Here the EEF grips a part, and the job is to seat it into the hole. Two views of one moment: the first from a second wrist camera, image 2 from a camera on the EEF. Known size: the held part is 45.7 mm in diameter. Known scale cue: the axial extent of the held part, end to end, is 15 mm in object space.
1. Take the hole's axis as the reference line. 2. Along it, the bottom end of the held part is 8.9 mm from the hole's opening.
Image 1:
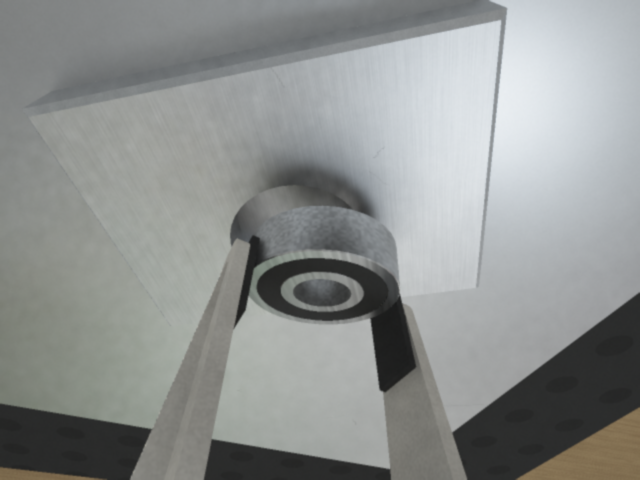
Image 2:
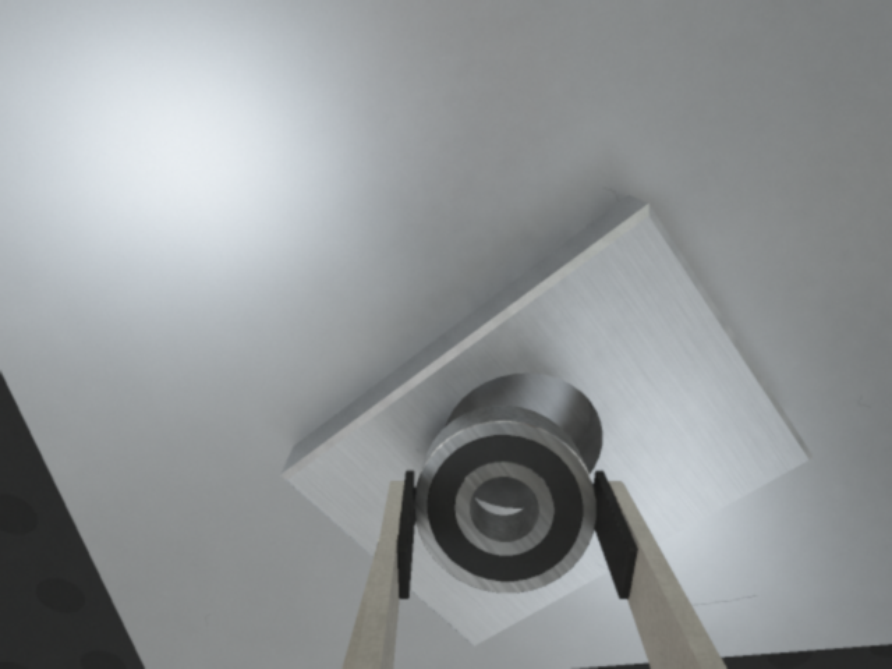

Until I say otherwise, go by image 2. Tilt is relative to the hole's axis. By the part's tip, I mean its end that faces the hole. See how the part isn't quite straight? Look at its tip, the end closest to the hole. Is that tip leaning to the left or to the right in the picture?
Right
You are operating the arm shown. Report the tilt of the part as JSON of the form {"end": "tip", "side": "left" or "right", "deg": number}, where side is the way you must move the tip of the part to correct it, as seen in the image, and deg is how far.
{"end": "tip", "side": "left", "deg": 2}
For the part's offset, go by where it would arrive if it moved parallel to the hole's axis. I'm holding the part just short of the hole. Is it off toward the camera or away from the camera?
It's off away from the camera.
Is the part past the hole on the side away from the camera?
Yes
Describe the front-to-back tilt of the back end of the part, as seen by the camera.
Leaning toward the camera
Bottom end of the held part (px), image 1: (323, 252)
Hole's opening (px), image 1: (297, 243)
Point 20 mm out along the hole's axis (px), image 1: (294, 285)
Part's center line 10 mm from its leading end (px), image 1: (322, 280)
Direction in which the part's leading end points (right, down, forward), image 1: [0.04, -0.81, 0.58]
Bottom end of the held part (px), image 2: (502, 485)
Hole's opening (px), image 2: (522, 444)
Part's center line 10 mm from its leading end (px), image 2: (503, 501)
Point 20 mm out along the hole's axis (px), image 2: (532, 490)
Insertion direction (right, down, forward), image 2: [0.00, -0.38, 0.92]
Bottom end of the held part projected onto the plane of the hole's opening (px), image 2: (499, 465)
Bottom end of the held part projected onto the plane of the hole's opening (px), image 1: (323, 235)
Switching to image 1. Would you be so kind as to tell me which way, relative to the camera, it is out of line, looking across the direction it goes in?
Toward the camera
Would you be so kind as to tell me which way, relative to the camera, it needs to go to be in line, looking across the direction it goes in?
Away from the camera
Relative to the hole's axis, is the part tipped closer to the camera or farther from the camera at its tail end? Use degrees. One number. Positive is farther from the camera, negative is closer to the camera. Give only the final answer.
15
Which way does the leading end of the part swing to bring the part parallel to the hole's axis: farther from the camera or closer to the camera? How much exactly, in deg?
Farther, 15°
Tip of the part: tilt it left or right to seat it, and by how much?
Left by 2°
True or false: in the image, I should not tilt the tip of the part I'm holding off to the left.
False
